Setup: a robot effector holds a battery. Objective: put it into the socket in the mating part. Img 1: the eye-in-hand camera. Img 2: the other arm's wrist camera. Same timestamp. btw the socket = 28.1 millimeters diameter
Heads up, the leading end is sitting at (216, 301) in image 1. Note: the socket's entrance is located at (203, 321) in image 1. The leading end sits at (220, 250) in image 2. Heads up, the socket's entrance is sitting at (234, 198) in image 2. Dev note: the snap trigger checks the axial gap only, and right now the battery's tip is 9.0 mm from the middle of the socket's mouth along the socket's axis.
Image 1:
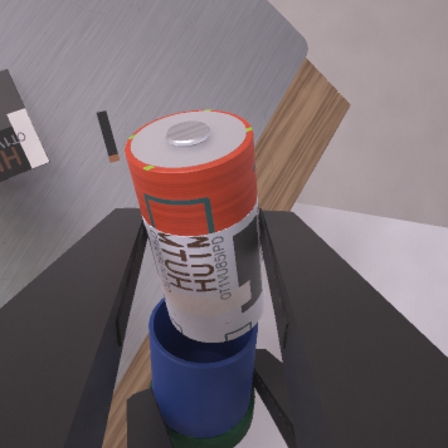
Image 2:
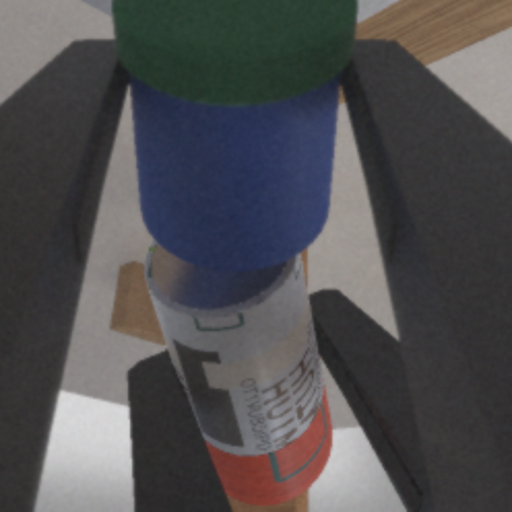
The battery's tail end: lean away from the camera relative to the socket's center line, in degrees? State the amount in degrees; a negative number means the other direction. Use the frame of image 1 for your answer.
-6

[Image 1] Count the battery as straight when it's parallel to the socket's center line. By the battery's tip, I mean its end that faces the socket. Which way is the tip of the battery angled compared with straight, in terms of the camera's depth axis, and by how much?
Away from the camera, 6°

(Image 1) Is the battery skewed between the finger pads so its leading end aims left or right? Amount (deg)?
8 deg right

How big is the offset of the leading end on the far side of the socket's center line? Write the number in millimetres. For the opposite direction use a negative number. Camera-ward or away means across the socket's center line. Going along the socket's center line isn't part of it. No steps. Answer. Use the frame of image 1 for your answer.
-1.4

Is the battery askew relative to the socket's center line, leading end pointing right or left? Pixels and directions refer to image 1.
right

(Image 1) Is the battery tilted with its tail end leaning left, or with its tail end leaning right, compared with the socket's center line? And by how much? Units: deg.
8 deg left
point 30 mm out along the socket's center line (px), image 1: (205, 233)
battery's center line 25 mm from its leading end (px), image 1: (204, 230)
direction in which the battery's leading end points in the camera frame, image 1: [0.12, 0.82, 0.56]
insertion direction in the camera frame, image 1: [-0.02, 0.88, 0.48]
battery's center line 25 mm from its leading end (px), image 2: (245, 351)
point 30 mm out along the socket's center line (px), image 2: (234, 321)
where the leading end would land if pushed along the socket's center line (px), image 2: (219, 210)
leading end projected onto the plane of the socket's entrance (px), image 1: (215, 325)

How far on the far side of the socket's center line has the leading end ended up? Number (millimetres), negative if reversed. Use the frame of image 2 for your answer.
-2.7
